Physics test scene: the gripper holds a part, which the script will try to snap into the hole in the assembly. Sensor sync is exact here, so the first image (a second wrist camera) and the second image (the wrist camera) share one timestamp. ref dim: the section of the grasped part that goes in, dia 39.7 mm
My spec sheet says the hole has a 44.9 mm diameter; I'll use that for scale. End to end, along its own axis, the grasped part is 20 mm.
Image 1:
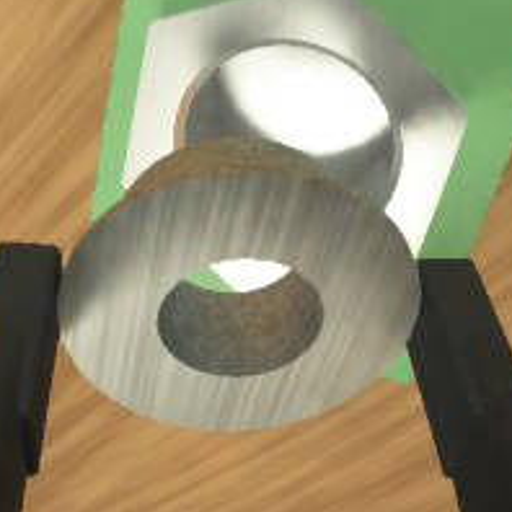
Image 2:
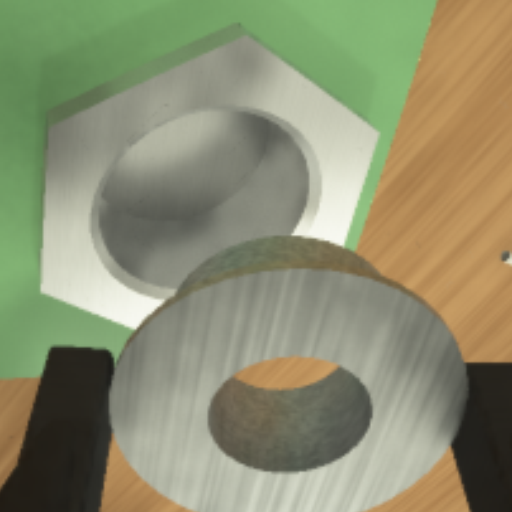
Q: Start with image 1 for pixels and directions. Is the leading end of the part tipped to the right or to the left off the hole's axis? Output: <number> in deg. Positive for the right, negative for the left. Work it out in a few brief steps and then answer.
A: Leading end at (233, 238)
10 mm back along its center line: (237, 278)
If it were straight, that would be at (218, 270)
The difference has a component of 20.2 px to the right
At about 6.43 px/mm, that's 20.2 / 6.43 = 3.1 mm
Its back end leans asin(3.1 / 10) = 18° that way, so its leading end points to the left
Answer: -18

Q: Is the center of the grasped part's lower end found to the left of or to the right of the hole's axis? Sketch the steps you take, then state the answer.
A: Leading end at (233, 238), hole at (285, 152)
Gap along the axis ≈ 36.5 mm
Pushed straight in, it lands at (273, 150)
Its miss has a component of 12.0 px to the left
Scale that way ≈ 4.81 px/mm
Offset = 12.0 / 4.81 = 2.5 mm
Answer: left
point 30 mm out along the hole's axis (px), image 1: (256, 222)
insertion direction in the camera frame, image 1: [0.27, -0.35, 0.90]
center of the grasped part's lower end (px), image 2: (282, 336)
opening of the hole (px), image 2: (209, 212)
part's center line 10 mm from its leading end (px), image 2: (286, 375)
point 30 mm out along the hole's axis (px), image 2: (256, 313)
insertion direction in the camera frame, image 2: [-0.30, -0.58, 0.75]
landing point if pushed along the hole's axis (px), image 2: (222, 210)

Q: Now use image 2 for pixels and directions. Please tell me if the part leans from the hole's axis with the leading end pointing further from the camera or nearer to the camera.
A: further

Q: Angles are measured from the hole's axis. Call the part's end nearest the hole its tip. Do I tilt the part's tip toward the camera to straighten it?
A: Yes.
